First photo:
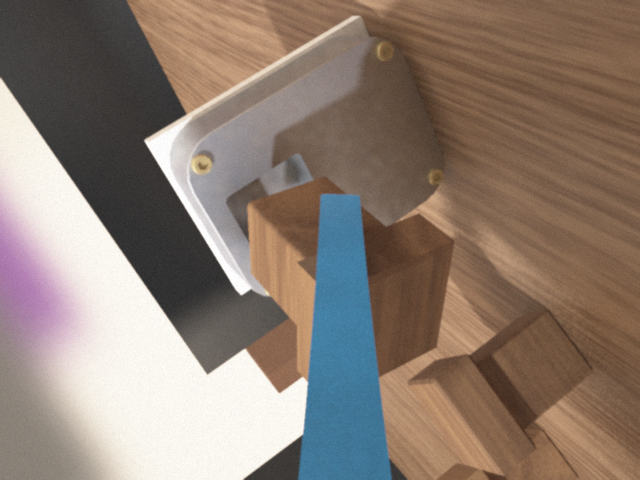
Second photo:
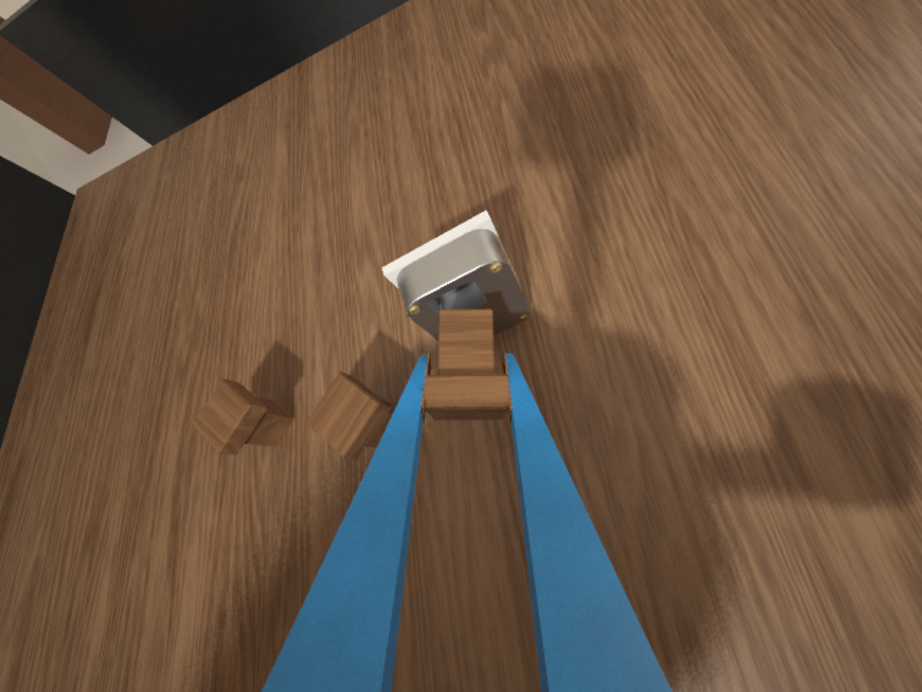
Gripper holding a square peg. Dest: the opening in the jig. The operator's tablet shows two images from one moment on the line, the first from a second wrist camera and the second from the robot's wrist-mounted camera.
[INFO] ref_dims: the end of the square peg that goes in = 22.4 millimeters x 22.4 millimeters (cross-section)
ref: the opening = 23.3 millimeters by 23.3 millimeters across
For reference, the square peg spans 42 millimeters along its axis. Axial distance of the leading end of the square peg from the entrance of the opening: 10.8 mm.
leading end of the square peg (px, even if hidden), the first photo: (287, 224)
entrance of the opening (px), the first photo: (281, 212)
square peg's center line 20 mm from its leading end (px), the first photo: (332, 268)
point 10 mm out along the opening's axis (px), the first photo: (296, 221)
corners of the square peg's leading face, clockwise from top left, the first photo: (248, 203), (322, 177), (320, 243), (252, 270)
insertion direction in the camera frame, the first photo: [-0.43, -0.27, 0.86]
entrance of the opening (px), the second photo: (458, 302)
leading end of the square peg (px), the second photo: (466, 318)
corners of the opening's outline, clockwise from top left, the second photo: (425, 303), (472, 279), (488, 301), (445, 322)
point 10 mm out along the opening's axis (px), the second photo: (465, 320)
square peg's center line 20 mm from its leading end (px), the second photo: (466, 362)
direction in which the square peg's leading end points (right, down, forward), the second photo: [0.00, -0.95, 0.31]
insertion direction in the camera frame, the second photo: [-0.32, -0.85, 0.42]
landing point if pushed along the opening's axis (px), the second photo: (458, 298)
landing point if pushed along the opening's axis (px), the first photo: (271, 213)

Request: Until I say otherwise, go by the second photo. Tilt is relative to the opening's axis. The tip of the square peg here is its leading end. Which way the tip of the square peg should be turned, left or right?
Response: It should be turned to the left.

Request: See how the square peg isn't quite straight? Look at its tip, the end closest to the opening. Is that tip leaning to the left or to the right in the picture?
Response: Right

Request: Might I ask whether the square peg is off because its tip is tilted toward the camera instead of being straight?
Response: Yes

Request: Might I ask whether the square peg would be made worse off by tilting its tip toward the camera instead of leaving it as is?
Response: Yes

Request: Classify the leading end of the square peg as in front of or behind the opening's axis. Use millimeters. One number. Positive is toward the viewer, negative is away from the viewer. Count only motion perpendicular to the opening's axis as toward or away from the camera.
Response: 2.9

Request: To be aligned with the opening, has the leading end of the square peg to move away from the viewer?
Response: yes

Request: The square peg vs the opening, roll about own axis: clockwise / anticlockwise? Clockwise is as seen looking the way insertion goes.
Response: clockwise

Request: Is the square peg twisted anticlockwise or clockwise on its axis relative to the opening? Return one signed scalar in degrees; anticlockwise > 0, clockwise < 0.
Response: -18

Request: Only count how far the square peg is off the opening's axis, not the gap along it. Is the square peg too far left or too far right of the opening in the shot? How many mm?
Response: Right, 0.7 mm

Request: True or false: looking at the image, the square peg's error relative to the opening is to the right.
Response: True

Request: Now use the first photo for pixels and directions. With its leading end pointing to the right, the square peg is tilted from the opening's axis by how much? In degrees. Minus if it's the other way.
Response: -10

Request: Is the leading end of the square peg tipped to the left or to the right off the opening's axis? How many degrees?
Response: left, 10°

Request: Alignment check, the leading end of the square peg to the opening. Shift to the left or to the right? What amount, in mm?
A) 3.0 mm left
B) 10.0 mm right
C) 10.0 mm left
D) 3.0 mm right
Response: D

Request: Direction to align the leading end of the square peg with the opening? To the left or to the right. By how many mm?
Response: right, 3.0 mm
